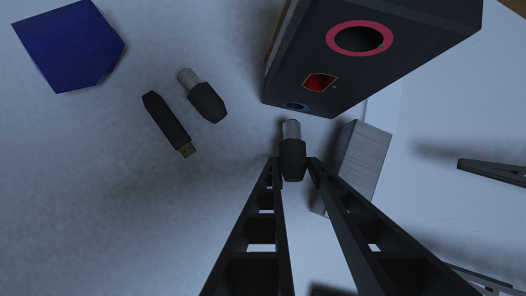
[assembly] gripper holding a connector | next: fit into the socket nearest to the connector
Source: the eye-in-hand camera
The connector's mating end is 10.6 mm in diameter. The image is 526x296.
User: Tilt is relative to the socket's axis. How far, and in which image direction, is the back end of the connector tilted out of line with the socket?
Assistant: 11° to the right
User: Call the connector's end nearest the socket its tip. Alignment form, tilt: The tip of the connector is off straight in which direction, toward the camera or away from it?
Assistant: The tip is off straight by 8° away from the camera.
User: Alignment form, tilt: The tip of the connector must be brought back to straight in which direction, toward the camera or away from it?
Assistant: The tip must be brought back 8° toward the camera.
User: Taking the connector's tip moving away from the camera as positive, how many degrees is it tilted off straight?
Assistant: 8°
